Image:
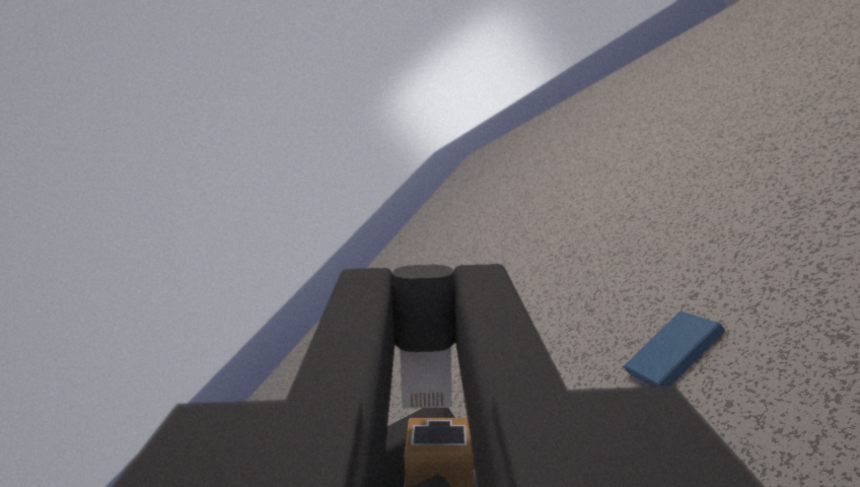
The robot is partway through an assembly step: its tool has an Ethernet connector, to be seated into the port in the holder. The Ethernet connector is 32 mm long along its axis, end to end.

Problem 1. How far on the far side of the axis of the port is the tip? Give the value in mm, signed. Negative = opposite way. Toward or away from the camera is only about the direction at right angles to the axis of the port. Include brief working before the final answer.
Tip at [426, 401], port at [439, 434]
Gap along the axis ≈ 6.9 mm
Pushed straight in, it lands at [427, 426]
Its miss has a component of 8.6 px further from the camera
Scale that way ≈ 2.51 px/mm
Offset = 8.6 / 2.51 = 3.4 mm
Answer: 3.4
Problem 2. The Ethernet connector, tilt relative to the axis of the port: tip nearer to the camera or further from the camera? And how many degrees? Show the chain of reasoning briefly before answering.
If it were straight, the Ethernet connector would be seen about 58° from end-on
It's seen about 62° from end-on
Its rear end leans 62 - 58 = 4° further from the camera, so its tip points nearer to the camera
Answer: nearer, 4 deg
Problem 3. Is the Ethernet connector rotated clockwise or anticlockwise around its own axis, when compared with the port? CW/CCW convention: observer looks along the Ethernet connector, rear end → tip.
anticlockwise
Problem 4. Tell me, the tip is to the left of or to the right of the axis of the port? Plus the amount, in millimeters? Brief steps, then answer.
Tip at [426, 401], port at [439, 434]
Gap along the axis ≈ 6.9 mm
Pushed straight in, it lands at [427, 426]
Its miss has a component of 11.0 px to the left
Scale that way ≈ 4.2 px/mm
Offset = 11.0 / 4.2 = 2.6 mm
Answer: left, 2.6 mm
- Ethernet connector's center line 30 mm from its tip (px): [423, 279]
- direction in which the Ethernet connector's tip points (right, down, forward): [0.03, 0.98, 0.22]
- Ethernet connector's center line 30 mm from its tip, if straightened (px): [422, 282]
